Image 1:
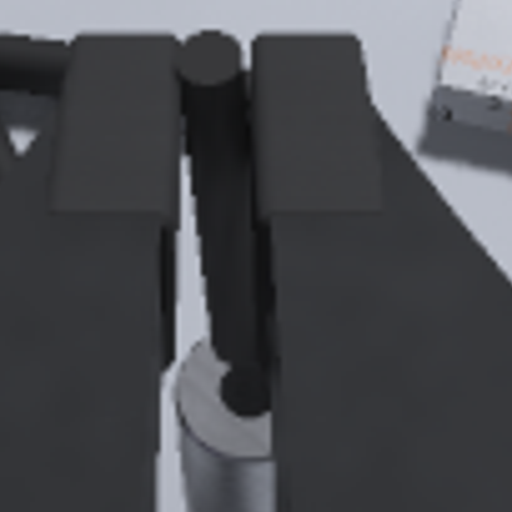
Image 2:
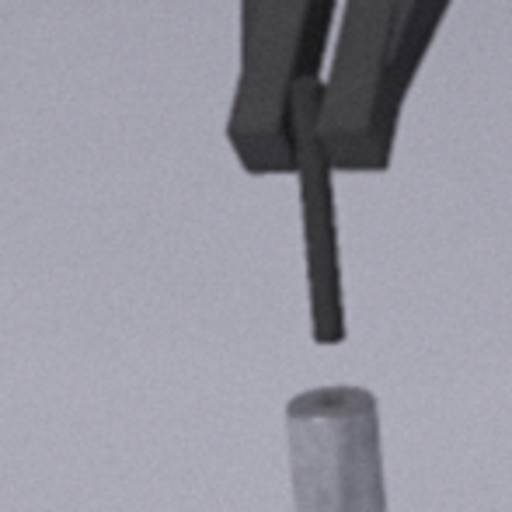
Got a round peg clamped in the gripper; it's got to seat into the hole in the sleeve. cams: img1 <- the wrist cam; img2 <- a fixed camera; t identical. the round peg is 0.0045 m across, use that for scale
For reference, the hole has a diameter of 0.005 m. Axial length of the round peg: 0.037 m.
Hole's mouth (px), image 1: (250, 389)
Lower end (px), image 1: (239, 341)
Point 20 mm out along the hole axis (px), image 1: (245, 274)
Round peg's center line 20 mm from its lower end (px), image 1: (224, 198)
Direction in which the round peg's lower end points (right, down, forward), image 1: [0.06, 0.66, 0.75]
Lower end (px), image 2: (329, 338)
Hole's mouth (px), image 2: (330, 401)
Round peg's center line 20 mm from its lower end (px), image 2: (317, 200)
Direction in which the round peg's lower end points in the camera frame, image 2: [0.03, 0.94, 0.34]
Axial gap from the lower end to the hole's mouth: 9.0 mm
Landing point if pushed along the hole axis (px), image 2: (335, 401)
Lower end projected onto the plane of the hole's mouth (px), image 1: (241, 390)
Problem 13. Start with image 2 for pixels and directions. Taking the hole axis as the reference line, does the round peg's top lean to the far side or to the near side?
Near side
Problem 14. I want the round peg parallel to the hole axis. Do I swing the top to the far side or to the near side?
Far side
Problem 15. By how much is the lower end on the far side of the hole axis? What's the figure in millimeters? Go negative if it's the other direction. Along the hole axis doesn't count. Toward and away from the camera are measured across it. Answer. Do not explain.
-0.2
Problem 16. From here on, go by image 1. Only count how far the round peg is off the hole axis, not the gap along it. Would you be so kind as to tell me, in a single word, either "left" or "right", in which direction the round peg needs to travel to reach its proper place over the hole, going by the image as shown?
right
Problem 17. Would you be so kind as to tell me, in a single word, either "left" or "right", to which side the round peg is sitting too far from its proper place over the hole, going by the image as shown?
left
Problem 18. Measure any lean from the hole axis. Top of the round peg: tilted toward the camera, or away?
Away
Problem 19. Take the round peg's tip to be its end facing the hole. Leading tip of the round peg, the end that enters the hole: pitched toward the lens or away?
Toward the lens
